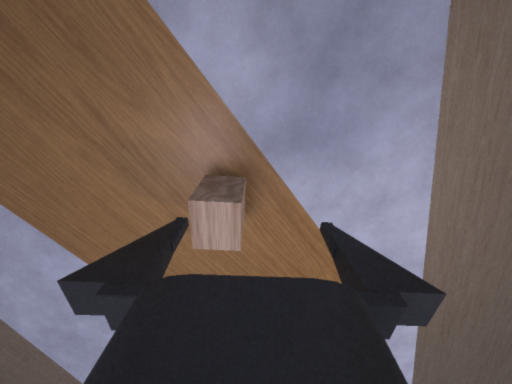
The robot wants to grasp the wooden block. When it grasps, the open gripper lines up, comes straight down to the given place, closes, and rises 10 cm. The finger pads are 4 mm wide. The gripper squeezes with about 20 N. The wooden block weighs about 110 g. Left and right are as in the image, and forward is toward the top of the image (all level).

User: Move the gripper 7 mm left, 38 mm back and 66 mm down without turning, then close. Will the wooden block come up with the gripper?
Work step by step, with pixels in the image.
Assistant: Open fingertips: (207, 217) and (291, 219)
Their height above the table: 49 mm
Way in: a finger hits the wooden block at (202, 223).
Answer: No.
